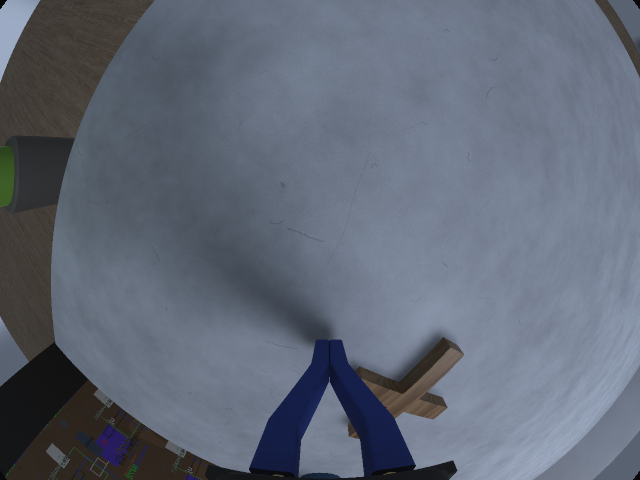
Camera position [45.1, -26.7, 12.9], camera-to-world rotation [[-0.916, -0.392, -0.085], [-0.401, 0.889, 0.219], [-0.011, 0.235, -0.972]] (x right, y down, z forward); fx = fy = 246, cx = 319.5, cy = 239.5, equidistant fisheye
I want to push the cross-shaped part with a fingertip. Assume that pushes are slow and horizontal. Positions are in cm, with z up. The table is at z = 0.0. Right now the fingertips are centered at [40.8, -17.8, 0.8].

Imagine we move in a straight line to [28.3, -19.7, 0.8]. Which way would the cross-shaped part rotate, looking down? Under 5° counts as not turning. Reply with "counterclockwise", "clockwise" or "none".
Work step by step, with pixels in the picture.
The push goes from [328, 350] to [481, 365].
In the picture, it goes mostly right.
The center of mass is at [401, 397].
The push's line passes above the center of mass.
Pushing right, above the center of mass, turns it clockwise.
Answer: clockwise
